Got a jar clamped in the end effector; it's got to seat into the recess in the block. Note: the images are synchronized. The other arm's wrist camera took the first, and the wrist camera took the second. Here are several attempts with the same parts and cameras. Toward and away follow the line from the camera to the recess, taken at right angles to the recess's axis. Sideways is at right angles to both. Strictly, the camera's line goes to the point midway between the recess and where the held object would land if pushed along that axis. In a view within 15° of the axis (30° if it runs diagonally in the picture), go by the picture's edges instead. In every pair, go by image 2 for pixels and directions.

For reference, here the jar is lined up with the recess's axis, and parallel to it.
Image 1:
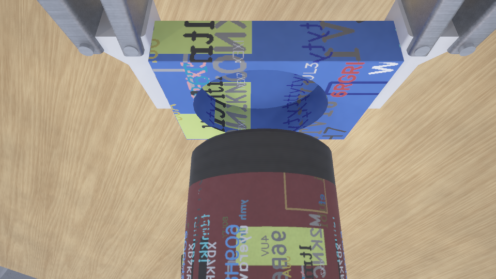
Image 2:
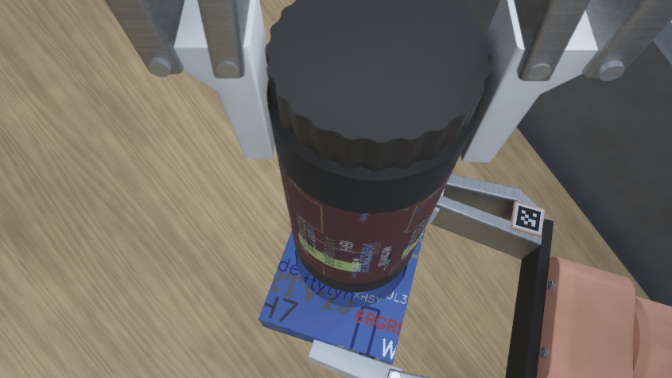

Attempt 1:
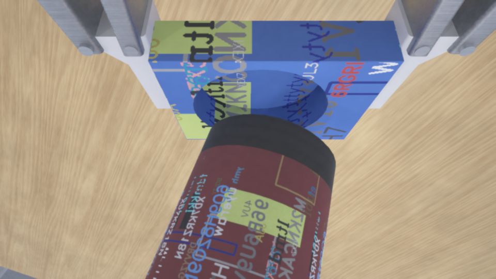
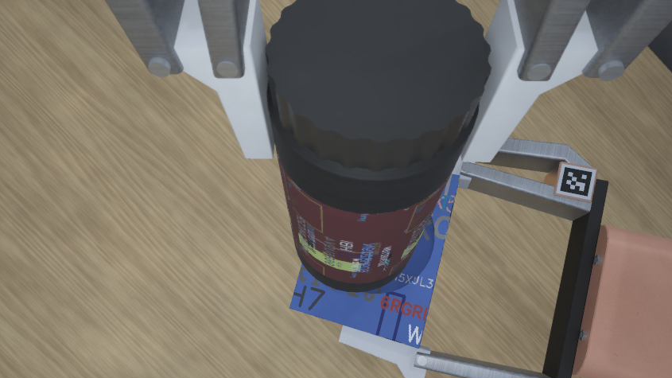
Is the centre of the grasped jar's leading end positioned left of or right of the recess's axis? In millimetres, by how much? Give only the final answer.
Left, 8.1 mm
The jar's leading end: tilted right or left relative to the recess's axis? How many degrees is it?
Left, 12.6°
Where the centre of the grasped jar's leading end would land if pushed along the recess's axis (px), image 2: [359, 240]
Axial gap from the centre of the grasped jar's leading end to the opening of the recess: 17.1 mm

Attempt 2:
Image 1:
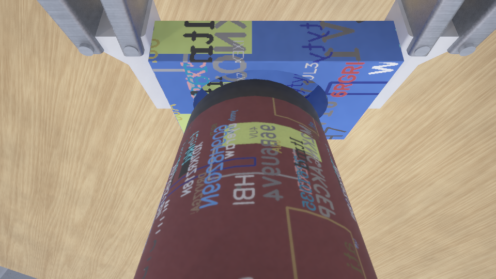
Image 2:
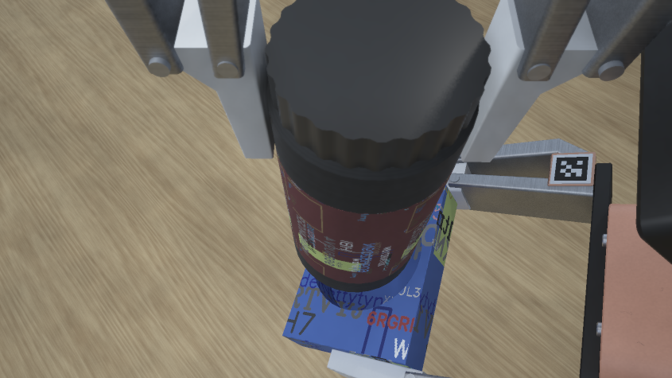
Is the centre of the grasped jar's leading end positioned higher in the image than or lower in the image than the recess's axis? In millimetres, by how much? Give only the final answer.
Higher, 2.5 mm
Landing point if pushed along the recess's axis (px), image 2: [366, 248]
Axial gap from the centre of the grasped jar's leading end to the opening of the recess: 14.2 mm
